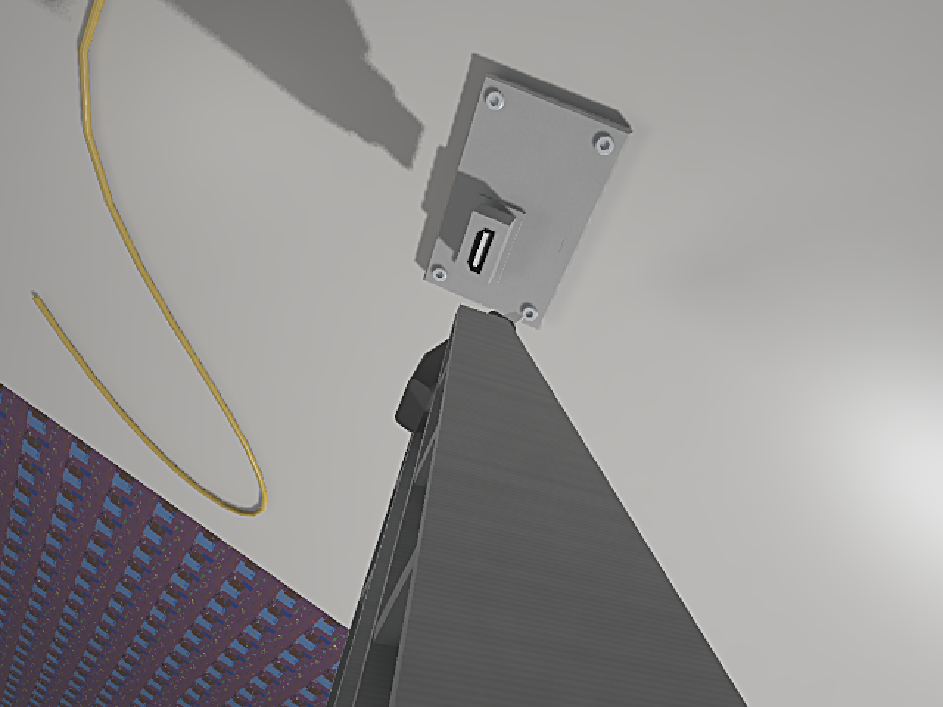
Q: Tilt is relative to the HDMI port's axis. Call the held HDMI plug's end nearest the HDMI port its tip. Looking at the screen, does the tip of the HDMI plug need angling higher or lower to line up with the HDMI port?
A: Higher
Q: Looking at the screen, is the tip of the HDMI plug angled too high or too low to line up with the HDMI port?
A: Too low
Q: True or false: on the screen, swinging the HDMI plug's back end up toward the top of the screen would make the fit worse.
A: True
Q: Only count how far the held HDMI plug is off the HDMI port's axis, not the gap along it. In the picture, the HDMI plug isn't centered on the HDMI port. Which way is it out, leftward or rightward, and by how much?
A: Rightward, 14.7 mm
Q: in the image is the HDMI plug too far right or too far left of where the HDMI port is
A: too far right
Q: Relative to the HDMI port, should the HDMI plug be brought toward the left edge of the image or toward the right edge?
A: It should be brought toward the left edge.
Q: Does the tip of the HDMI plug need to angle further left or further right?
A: Further left
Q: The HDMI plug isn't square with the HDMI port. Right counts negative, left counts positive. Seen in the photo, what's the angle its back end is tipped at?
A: 12°
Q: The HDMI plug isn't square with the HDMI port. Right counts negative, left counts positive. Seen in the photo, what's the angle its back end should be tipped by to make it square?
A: -12°
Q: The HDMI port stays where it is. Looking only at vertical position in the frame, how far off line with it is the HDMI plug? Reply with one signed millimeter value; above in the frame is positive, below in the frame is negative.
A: -12.3 mm
